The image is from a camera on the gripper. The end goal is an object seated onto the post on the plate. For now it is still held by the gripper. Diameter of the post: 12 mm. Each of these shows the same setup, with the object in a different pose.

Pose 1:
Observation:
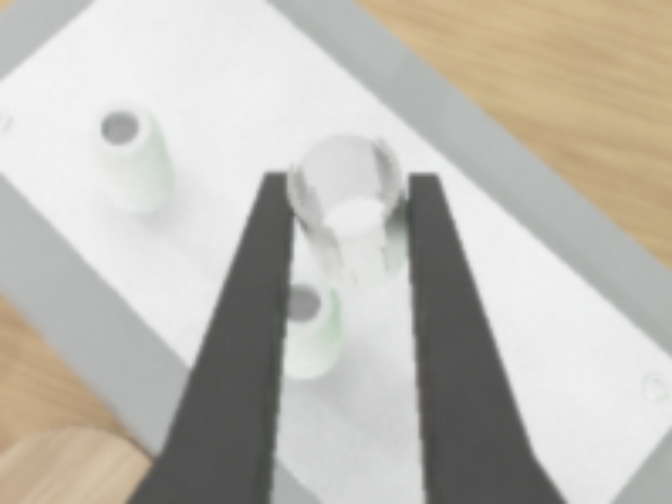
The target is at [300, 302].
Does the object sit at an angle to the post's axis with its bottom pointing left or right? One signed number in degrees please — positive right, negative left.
5
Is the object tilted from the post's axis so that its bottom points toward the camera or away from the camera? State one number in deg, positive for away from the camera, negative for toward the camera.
0
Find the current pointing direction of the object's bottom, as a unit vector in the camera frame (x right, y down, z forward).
[0.08, 0.48, 0.87]

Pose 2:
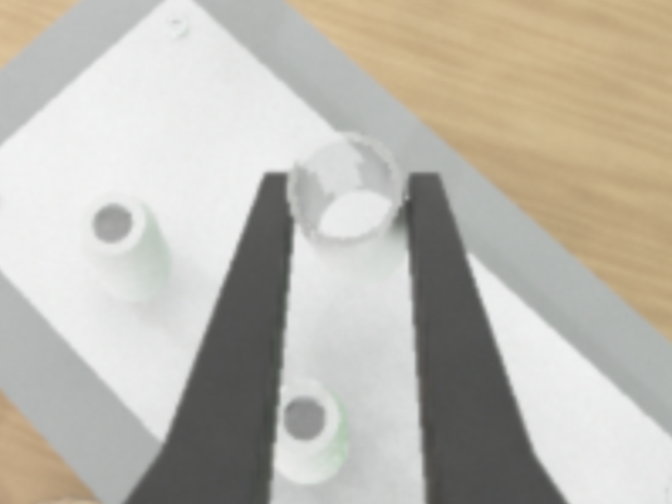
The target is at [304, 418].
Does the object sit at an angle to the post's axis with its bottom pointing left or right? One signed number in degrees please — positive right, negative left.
5
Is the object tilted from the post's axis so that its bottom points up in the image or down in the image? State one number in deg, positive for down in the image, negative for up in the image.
-3
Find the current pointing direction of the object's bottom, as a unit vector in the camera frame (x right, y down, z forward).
[0.08, 0.41, 0.91]

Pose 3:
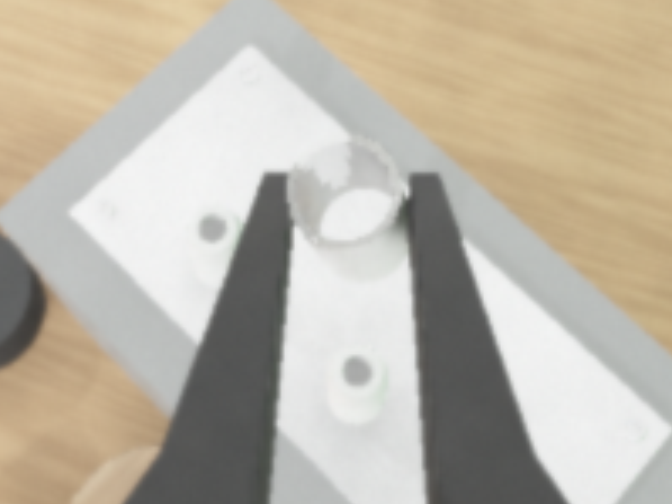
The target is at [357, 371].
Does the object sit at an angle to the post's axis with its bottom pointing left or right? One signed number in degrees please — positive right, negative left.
6
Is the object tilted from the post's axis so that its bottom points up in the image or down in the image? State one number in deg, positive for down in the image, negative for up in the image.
-4
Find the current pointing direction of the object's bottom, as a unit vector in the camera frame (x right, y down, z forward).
[0.09, 0.39, 0.92]
